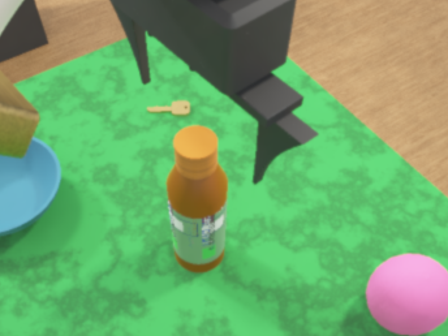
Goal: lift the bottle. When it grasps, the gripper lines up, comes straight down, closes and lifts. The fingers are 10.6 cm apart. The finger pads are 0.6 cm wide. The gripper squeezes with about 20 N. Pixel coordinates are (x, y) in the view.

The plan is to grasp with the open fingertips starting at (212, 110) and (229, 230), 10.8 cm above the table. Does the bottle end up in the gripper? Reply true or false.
false
